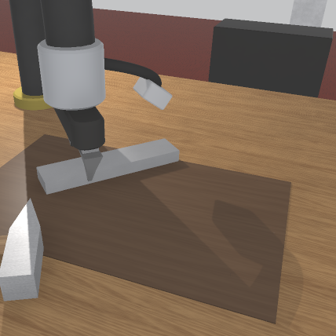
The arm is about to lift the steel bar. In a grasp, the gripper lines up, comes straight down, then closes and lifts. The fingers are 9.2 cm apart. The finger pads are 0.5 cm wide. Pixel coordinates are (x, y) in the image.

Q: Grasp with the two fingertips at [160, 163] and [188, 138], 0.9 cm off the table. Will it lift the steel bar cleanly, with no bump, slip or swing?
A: No
